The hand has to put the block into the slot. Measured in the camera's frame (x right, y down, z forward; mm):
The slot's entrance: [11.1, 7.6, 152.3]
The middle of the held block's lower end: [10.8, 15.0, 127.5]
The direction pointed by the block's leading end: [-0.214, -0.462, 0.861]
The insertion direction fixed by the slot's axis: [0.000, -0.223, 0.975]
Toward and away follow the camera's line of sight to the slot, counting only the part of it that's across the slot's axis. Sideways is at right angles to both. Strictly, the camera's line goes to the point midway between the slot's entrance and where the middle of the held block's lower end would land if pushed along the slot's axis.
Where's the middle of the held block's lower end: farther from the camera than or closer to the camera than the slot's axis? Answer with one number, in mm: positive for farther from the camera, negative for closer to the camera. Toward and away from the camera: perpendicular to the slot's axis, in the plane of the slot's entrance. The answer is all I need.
+2
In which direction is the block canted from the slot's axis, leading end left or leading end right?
left
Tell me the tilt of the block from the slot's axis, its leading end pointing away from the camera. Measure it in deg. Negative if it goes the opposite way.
-18
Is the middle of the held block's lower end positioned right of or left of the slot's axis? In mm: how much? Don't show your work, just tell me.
left, 1 mm
